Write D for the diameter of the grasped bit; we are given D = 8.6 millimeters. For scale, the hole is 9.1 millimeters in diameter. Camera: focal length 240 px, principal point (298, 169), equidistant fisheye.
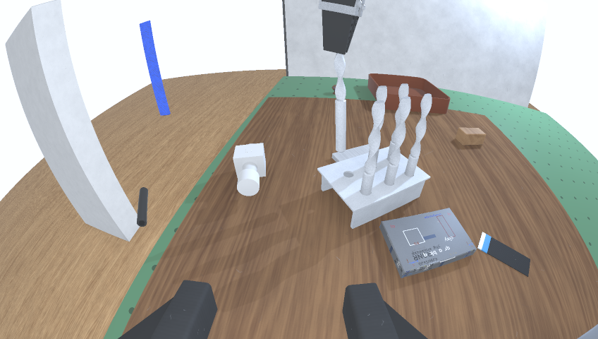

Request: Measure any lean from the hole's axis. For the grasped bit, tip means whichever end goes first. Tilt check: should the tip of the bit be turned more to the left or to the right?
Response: left

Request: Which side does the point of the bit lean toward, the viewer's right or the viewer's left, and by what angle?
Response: The viewer's right, 3°

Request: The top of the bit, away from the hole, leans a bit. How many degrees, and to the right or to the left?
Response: 3° to the left

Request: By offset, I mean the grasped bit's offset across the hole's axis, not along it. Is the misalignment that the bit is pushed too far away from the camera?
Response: Yes

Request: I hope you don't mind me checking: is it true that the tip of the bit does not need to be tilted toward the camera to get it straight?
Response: Yes

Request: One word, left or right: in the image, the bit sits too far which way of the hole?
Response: left
